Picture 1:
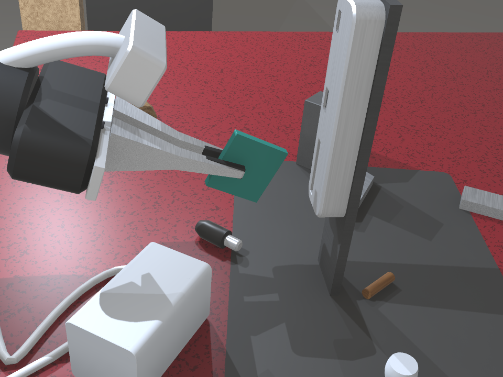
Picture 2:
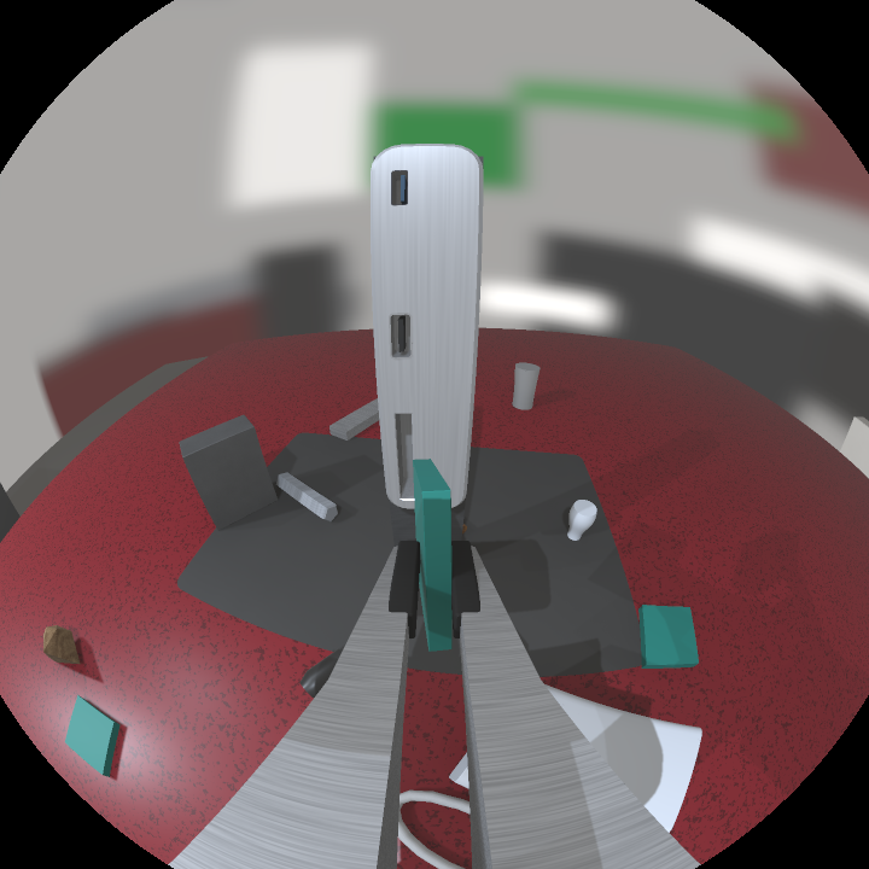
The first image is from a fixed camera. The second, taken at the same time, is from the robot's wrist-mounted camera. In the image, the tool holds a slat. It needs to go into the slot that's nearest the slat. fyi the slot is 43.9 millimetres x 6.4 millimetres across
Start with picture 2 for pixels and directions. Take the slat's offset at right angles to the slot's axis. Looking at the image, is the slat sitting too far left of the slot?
No

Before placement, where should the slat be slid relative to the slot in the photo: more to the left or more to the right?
It should be slid more to the left.

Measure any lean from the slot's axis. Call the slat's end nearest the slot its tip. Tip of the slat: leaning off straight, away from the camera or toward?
Away

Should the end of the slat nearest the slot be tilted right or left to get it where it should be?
right

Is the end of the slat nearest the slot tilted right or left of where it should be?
left

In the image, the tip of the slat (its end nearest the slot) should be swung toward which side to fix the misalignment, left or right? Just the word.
right

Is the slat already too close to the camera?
No

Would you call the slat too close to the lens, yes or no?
No

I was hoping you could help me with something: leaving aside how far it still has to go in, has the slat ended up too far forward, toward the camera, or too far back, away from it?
back
